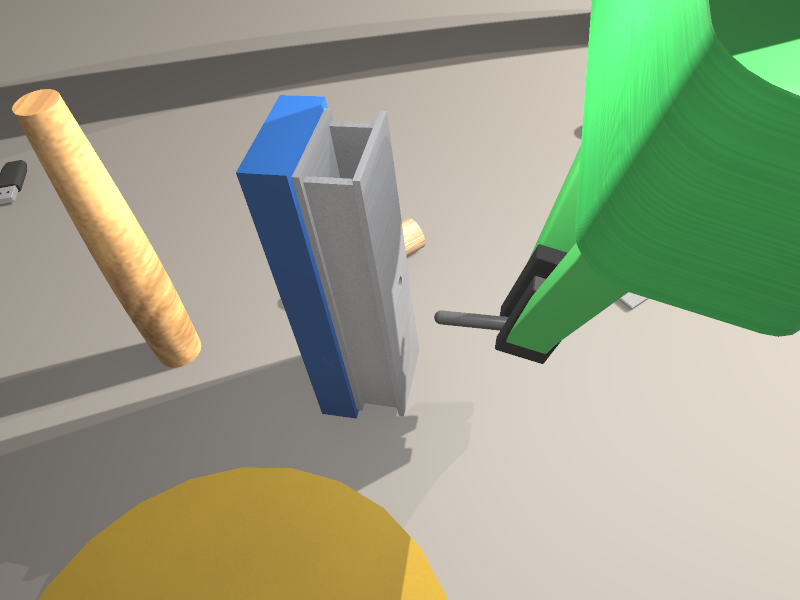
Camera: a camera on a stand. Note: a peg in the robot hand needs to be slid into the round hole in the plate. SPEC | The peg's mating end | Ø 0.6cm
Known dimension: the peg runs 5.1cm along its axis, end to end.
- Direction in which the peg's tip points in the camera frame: [-0.97, -0.09, 0.21]
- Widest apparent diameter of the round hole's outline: 15 px
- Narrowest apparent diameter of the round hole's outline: 3 px
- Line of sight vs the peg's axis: 81 degrees

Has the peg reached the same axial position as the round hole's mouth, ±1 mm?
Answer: No

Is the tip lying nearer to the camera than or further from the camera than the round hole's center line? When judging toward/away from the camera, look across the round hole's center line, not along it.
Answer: Further
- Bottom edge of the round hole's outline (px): [399, 291]
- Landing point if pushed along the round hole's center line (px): [404, 313]
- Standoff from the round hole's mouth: 12.9 mm
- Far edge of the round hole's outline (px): [401, 284]
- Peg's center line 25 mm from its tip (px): [493, 322]
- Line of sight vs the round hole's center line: 78 degrees
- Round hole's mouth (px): [400, 283]
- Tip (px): [434, 316]
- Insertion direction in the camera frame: [-0.97, -0.09, 0.21]
